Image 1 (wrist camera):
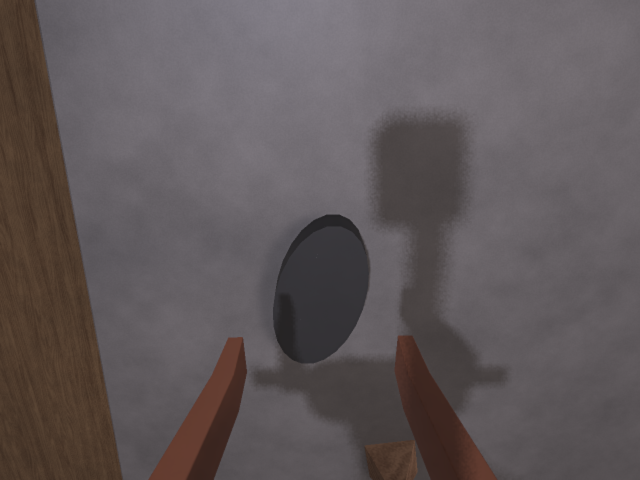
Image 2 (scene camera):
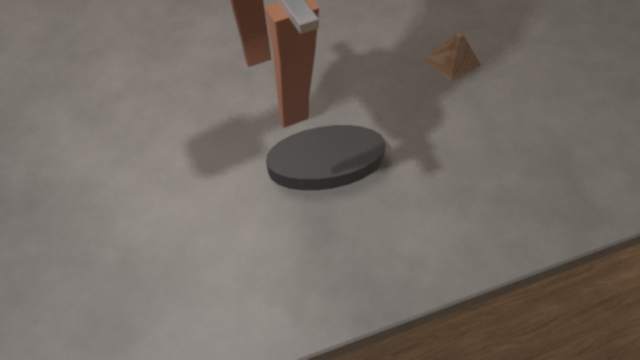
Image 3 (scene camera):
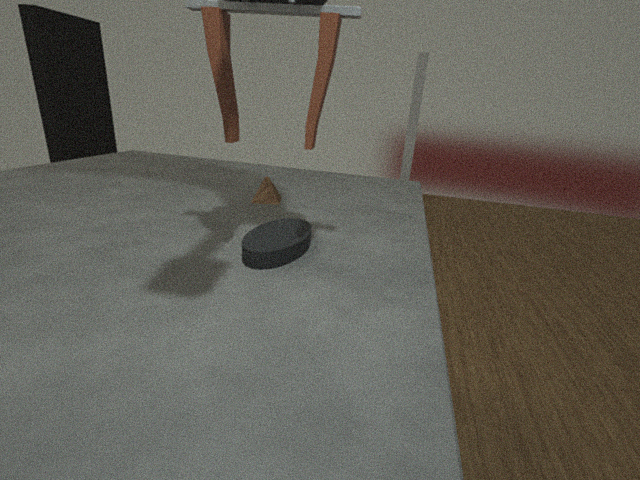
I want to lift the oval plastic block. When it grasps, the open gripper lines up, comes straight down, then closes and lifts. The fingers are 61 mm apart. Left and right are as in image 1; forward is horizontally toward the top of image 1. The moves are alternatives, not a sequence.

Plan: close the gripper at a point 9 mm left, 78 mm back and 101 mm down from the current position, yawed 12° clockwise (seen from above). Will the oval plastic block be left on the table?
No.

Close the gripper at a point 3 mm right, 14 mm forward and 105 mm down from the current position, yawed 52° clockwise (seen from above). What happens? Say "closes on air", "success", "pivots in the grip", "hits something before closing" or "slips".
hits something before closing

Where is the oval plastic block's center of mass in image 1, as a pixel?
(319, 293)
